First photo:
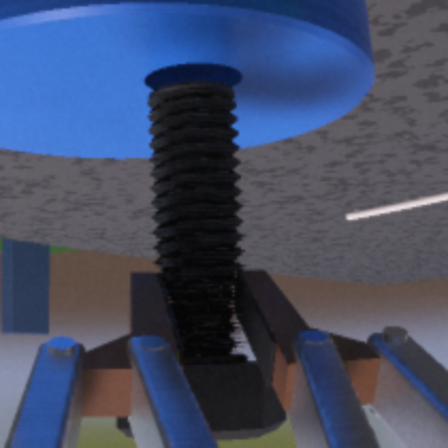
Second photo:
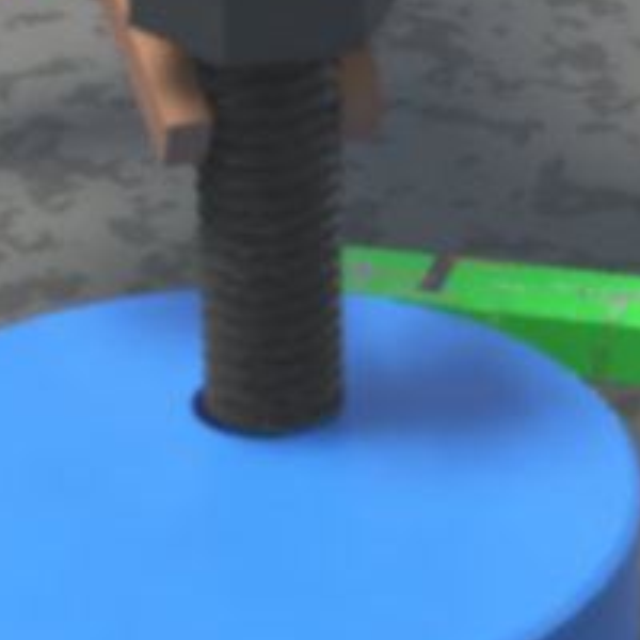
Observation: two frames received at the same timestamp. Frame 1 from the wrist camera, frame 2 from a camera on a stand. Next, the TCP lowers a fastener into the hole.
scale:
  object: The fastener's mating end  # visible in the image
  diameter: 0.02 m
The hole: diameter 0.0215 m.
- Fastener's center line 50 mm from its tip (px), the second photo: (266, 71)
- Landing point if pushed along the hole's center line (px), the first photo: (190, 84)
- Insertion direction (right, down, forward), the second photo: [-0.04, 0.88, 0.47]

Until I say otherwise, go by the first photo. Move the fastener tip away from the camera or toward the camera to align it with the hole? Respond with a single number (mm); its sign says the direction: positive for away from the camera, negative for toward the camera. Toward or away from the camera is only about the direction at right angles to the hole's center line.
-3.5

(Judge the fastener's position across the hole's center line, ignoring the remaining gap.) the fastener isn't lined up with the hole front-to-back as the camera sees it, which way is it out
back, away from the camera
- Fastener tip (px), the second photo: (274, 401)
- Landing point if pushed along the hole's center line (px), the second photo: (275, 413)
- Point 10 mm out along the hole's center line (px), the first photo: (195, 124)
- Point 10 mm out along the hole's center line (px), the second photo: (266, 338)
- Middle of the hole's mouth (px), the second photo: (268, 400)

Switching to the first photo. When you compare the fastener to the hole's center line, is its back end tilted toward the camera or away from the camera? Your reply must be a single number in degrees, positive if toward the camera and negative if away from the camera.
-1
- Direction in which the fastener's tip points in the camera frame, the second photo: [-0.05, 0.88, 0.47]
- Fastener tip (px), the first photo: (191, 93)
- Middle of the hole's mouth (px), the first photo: (193, 79)
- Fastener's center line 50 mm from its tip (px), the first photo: (201, 323)

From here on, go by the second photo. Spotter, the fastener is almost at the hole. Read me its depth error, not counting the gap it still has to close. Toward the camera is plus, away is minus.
+3.5 mm

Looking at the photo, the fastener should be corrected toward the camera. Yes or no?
No
